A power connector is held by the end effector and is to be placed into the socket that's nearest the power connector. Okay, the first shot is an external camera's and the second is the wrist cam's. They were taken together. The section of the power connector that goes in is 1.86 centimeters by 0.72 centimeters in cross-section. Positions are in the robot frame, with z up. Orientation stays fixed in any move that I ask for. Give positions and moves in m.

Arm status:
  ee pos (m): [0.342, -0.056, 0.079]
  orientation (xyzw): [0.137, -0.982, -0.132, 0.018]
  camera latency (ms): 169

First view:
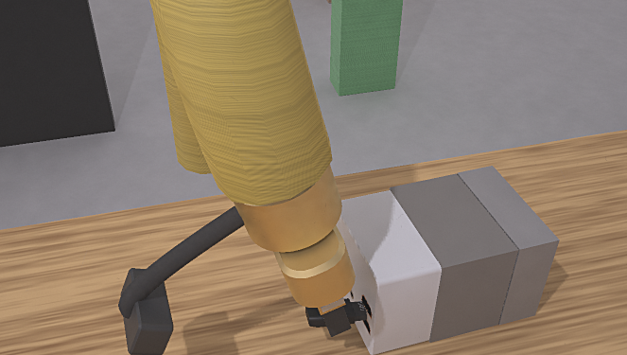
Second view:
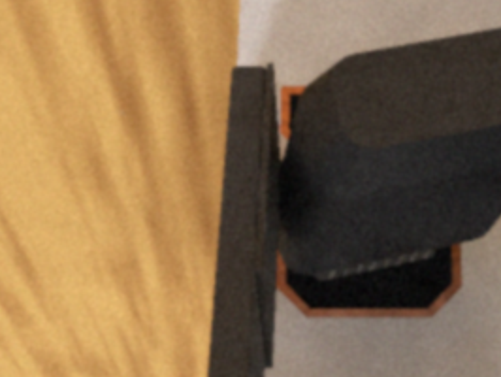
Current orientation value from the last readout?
[0.137, -0.982, -0.132, 0.018]
